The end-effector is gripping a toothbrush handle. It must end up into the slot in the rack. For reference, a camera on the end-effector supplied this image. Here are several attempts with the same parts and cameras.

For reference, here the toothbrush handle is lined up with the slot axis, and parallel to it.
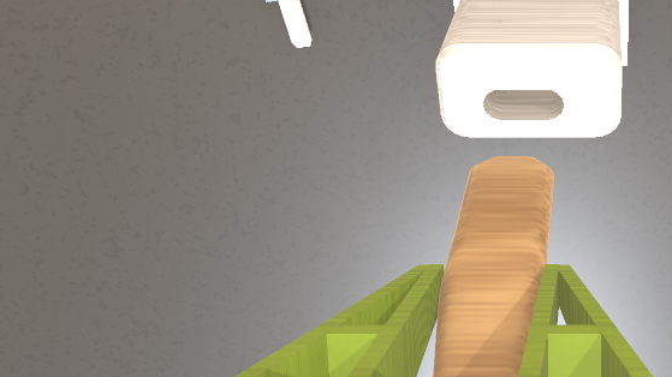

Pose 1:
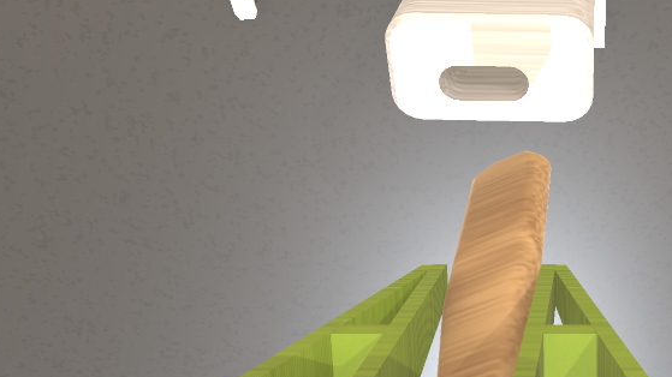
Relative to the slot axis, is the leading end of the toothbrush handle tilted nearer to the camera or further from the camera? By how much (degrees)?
0.0 degrees
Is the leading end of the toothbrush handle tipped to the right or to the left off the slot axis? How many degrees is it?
0.0 degrees
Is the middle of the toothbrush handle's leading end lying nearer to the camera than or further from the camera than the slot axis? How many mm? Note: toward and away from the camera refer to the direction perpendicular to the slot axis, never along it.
Further, 10.8 mm
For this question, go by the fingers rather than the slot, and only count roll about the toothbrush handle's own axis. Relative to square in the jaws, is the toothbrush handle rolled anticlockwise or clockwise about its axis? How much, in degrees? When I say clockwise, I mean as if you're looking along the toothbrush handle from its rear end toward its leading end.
Anticlockwise, 26.0 degrees

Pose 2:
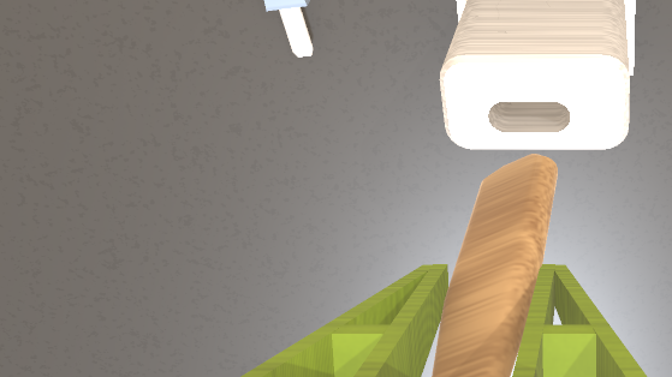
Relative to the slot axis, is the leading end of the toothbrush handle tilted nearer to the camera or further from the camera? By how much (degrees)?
Further, 0.8 degrees
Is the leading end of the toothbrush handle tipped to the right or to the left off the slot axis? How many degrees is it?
Right, 2.9 degrees
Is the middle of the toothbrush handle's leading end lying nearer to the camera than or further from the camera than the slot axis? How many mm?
Further, 0.1 mm
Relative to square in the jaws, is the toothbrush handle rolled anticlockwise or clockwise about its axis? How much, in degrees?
Anticlockwise, 27.9 degrees
